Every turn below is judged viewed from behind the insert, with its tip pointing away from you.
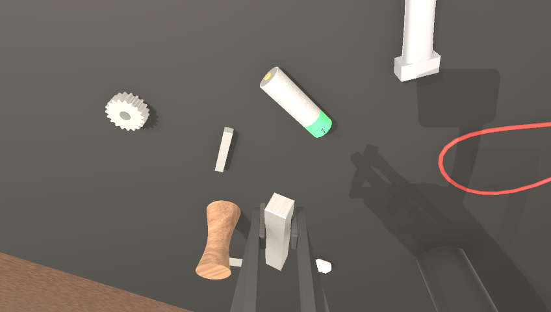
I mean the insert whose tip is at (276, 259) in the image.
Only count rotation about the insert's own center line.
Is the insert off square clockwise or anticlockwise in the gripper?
clockwise

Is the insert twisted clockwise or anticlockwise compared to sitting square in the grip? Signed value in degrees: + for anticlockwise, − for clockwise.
-25
